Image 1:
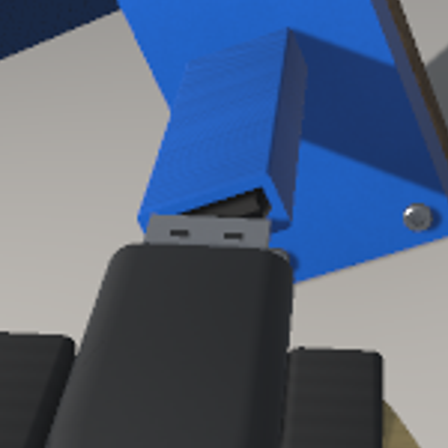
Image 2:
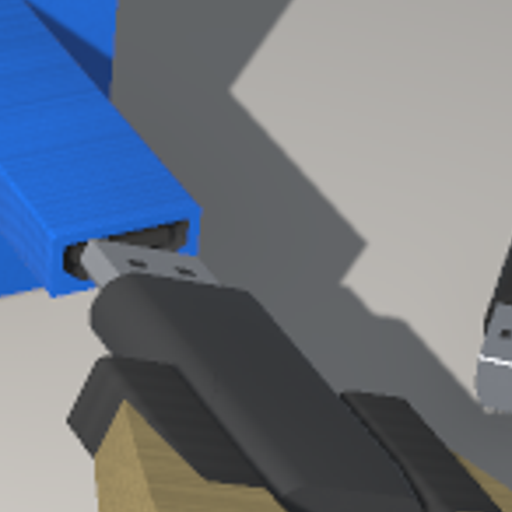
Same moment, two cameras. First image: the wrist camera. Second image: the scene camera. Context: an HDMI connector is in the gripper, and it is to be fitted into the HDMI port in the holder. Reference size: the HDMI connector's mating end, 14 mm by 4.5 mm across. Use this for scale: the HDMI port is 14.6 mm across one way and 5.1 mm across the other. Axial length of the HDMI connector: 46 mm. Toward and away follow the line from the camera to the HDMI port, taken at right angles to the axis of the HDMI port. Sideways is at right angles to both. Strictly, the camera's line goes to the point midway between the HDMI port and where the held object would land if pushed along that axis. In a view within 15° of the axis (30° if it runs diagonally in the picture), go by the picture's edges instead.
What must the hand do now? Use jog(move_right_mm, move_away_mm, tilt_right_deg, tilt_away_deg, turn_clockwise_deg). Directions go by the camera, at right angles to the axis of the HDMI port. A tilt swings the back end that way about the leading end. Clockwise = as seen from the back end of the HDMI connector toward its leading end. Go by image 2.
jog(0.1, 0.1, 0, 0, -23)
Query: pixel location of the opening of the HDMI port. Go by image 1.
(214, 222)
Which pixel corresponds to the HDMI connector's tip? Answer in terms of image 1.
(211, 232)
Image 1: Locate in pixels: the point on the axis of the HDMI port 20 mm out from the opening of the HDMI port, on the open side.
(193, 319)
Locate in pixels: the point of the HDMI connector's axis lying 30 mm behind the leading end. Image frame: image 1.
(176, 394)
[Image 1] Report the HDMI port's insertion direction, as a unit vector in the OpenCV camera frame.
[0.03, -0.44, 0.90]
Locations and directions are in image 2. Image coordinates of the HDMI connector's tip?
(134, 263)
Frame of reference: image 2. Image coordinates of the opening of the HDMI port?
(125, 251)
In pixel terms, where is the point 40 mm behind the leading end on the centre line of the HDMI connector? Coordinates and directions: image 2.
(315, 487)
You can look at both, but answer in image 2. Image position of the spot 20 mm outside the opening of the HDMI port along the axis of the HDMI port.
(211, 357)
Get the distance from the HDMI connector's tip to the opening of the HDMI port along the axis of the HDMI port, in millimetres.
2.3 mm
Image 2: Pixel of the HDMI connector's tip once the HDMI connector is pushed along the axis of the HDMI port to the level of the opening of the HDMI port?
(124, 252)
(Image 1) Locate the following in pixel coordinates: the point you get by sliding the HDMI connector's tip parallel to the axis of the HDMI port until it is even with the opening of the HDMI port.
(213, 222)
